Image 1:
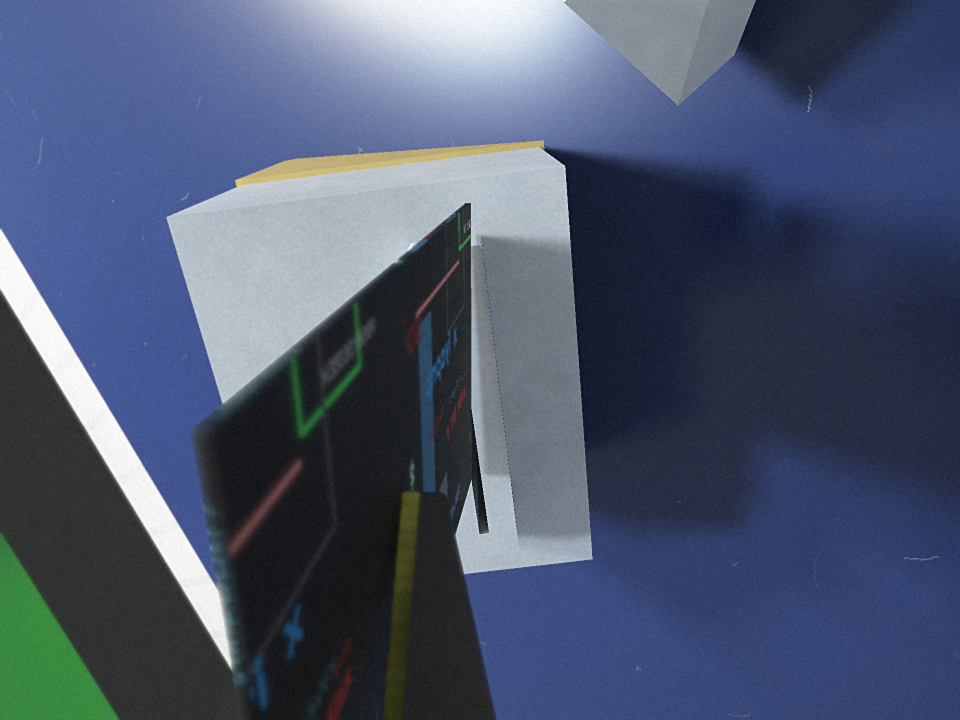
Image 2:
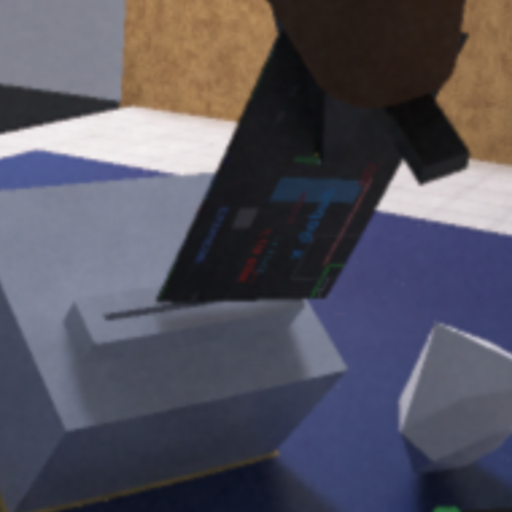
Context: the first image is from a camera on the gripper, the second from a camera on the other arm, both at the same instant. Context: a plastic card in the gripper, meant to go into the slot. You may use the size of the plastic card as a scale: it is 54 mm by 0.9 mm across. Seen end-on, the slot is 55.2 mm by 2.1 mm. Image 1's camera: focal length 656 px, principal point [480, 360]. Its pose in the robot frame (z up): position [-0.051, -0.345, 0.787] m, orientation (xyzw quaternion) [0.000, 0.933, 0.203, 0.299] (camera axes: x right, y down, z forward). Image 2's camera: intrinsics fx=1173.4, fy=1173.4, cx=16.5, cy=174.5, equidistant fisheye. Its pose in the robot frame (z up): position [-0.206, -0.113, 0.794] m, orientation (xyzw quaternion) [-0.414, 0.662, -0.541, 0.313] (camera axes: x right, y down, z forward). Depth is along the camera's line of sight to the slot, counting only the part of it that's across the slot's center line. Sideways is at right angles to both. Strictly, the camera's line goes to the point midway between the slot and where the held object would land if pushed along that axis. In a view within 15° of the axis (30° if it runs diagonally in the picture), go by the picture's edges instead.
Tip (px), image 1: [469, 351]
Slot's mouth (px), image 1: [467, 417]
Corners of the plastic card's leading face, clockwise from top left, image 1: [465, 210], [471, 210], [472, 471], [467, 471]
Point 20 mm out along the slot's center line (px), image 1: [468, 473]
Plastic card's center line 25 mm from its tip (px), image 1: [443, 408]
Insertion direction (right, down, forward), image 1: [-0.02, -0.38, 0.93]
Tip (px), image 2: [244, 300]
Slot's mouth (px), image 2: [196, 303]
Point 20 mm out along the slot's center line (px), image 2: [229, 254]
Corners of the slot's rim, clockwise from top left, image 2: [104, 314], [275, 286], [279, 292], [107, 321]
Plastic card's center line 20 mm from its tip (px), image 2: [274, 243]
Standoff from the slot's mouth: 0.8 mm
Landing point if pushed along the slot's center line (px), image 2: [243, 302]
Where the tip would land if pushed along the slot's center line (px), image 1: [469, 349]
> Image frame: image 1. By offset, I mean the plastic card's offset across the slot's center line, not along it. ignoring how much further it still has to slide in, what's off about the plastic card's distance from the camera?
it's too close
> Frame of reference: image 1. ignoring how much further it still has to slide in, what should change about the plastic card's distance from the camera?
make it farther
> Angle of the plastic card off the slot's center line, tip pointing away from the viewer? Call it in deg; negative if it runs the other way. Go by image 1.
+1
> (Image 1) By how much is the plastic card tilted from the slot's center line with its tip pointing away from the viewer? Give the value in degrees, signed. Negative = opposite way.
+1
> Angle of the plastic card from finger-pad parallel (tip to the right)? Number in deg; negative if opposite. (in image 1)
+8
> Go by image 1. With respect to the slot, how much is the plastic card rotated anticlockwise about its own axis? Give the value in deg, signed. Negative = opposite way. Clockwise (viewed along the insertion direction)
-7
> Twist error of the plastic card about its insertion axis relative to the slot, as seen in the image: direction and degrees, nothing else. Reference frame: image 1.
clockwise 7°
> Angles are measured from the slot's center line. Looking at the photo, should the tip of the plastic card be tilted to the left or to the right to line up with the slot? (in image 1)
To the left.
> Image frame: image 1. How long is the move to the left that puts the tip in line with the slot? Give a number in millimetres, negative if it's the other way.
+0.6
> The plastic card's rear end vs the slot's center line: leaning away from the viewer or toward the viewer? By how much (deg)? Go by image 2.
7° away
